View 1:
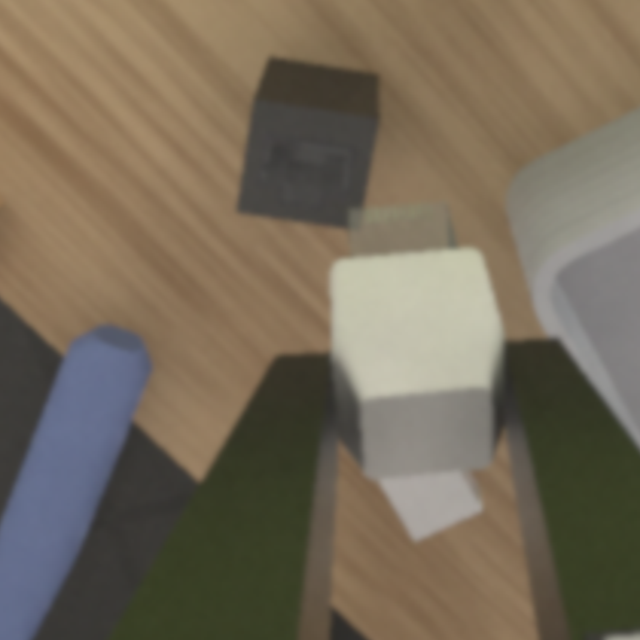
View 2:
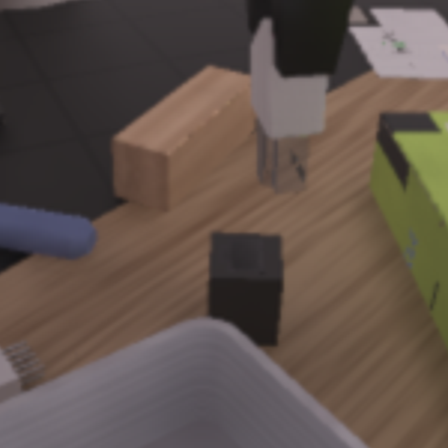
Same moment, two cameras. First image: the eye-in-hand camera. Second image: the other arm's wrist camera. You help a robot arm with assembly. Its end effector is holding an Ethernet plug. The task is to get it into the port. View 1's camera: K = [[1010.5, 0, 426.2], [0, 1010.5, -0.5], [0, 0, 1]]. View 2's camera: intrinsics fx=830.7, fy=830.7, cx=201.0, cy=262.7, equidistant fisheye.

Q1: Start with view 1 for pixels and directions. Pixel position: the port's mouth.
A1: [307, 166]
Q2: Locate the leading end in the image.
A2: [398, 229]
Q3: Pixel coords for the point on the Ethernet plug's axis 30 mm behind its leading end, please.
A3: [422, 394]
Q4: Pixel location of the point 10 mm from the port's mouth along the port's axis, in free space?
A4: [302, 195]
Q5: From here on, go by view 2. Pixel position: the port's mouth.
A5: [246, 255]
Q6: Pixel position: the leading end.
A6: [283, 178]
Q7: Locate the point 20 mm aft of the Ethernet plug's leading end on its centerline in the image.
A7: [287, 97]
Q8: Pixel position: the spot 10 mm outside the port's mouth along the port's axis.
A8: [248, 221]
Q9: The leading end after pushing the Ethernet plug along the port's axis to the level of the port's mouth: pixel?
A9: [274, 286]
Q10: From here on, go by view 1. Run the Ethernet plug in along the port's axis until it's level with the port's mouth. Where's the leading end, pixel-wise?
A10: [394, 137]
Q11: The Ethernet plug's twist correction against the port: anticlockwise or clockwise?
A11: The twist correction is clockwise.
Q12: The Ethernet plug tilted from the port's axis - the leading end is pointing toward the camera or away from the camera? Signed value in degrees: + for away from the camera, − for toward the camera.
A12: -3
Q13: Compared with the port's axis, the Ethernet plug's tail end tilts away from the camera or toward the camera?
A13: Away
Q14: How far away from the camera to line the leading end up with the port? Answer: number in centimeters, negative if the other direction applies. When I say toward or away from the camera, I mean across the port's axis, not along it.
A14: 0.5
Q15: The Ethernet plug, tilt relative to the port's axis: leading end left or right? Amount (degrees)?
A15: Left, 3°
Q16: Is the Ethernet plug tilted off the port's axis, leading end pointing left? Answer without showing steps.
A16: Yes
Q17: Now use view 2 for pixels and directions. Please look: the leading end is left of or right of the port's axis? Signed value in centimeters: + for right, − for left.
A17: 0.7
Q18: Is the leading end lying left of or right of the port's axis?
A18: Right
